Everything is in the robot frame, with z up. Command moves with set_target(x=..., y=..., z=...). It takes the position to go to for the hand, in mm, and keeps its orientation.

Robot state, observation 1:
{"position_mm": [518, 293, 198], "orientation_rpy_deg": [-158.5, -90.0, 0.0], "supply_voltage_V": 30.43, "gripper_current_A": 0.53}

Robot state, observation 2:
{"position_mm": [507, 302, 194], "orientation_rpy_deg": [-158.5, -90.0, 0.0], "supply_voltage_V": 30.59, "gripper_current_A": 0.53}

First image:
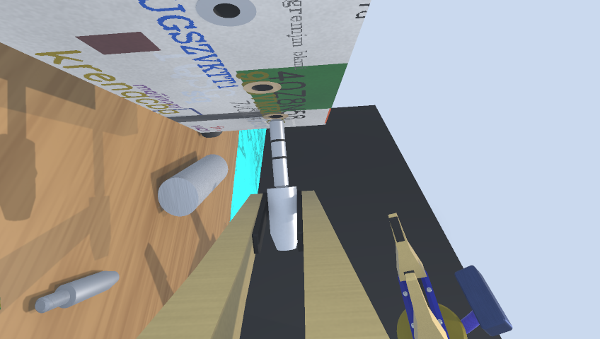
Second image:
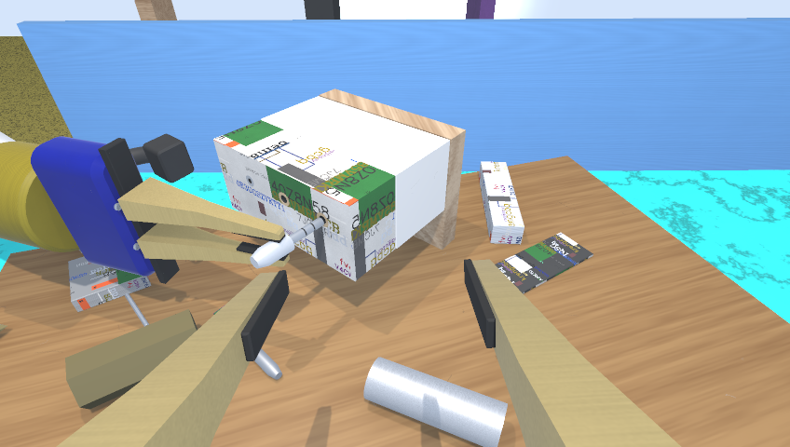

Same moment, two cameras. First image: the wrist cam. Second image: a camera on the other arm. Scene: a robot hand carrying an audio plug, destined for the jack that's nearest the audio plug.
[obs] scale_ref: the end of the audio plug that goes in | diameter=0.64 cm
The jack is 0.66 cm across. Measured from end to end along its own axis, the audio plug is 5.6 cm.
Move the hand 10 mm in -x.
set_target(x=497, y=302, z=194)
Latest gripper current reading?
0.53 A
